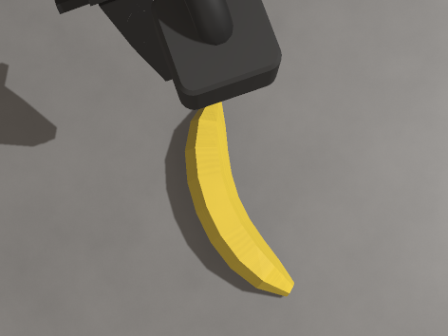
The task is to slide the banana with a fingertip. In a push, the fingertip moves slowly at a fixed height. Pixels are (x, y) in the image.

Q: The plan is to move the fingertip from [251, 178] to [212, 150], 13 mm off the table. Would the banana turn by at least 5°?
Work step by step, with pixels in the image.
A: In the image, it goes mostly left.
The center of mass is at [225, 202].
The push's line passes above the center of mass.
Pushing left, above the center of mass, turns it counterclockwise.
Answer: Yes.
